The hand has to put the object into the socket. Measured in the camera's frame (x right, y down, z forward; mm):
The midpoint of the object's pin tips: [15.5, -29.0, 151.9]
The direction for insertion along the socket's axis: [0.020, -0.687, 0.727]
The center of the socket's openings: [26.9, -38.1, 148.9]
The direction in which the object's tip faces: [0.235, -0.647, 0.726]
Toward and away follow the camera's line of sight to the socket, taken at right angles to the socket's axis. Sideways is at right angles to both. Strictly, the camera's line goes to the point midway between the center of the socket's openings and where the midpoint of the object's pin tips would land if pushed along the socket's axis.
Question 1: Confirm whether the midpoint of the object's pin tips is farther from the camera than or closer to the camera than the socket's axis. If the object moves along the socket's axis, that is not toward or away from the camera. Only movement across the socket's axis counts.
Farther

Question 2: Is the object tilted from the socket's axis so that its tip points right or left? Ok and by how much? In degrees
12° right

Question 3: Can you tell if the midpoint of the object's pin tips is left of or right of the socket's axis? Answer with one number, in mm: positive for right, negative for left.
-13

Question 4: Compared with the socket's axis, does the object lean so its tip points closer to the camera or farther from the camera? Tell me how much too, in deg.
4° farther
